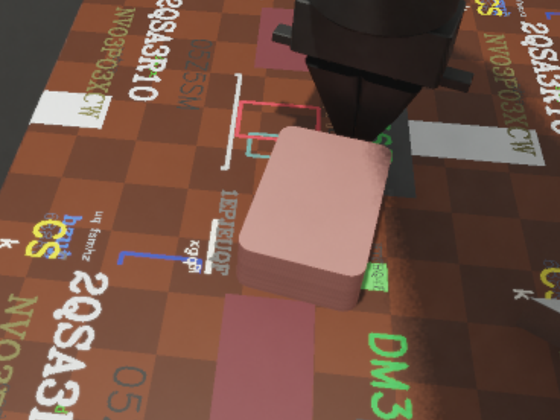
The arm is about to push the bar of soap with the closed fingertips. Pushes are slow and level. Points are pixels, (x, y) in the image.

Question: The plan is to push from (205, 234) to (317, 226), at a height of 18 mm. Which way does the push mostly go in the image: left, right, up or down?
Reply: right

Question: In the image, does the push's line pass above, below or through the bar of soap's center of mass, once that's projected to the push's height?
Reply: Below it

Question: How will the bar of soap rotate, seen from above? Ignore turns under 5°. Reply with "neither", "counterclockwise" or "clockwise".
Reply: counterclockwise
